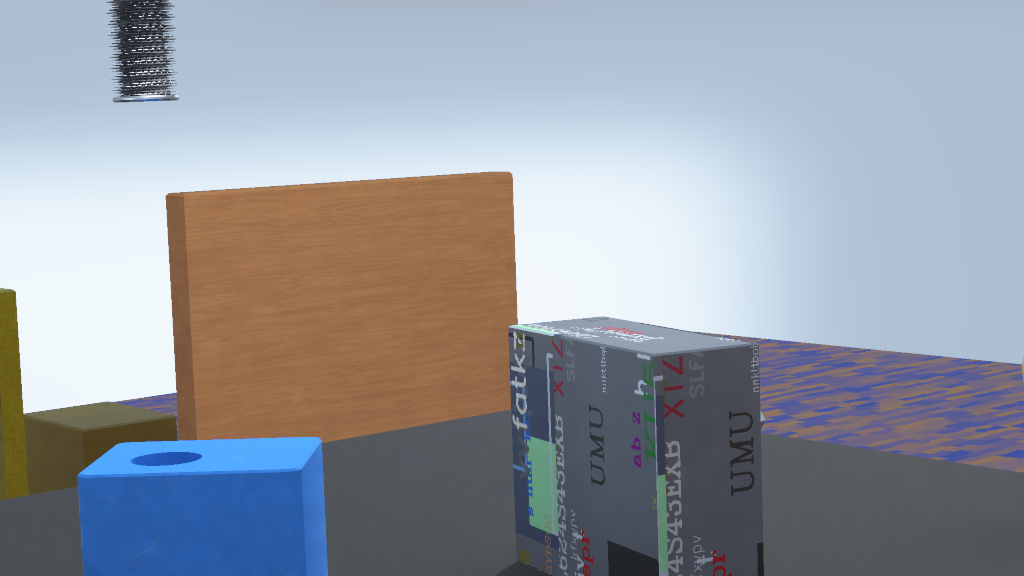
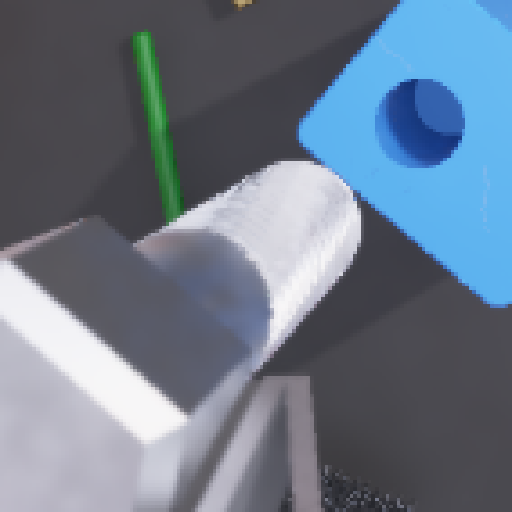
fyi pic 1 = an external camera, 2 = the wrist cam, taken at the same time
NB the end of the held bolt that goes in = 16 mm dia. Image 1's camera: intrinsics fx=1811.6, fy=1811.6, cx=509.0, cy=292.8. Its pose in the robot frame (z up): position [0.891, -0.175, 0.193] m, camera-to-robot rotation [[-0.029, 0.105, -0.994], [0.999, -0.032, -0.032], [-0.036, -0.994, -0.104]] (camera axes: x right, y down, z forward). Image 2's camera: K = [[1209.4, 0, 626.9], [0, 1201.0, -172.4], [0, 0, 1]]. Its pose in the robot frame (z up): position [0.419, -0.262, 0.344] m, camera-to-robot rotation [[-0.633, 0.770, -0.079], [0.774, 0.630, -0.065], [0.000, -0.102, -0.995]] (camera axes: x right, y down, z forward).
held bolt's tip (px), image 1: (146, 101)
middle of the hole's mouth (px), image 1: (166, 458)
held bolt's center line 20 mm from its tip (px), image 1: (141, 14)
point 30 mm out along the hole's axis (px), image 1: (159, 333)
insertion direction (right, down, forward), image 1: [0.04, 0.99, 0.10]
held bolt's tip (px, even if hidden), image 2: (296, 225)
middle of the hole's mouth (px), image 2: (419, 123)
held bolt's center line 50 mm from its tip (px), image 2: (120, 371)
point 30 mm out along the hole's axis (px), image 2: (388, 149)
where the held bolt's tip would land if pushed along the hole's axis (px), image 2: (418, 124)
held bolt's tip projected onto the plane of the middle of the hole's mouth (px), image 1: (166, 458)

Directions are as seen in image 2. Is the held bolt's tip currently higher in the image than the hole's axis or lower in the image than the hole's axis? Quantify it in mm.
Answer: lower, 0.2 mm

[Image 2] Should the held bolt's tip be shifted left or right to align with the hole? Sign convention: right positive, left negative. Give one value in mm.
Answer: 0.1

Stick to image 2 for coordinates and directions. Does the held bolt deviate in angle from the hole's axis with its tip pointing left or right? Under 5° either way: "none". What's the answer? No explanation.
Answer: none
